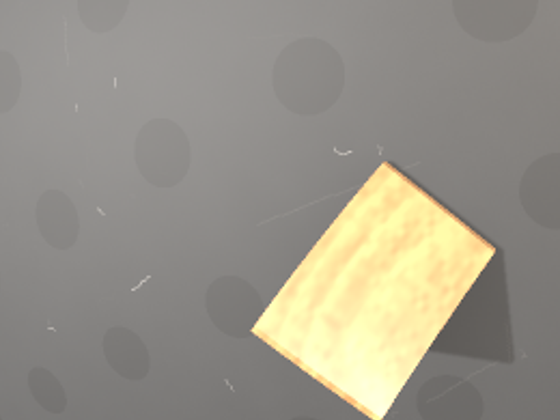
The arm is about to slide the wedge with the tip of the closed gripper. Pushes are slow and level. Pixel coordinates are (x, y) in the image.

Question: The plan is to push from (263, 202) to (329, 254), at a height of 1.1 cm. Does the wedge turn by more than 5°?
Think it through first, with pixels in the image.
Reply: In the image, it goes mostly right.
The center of mass is at (372, 293). Projected to the push's height, it's at (376, 288).
The push's line passes through the center of mass.
Pushing right, through the center of mass, slides it with almost no turn.
Answer: No.
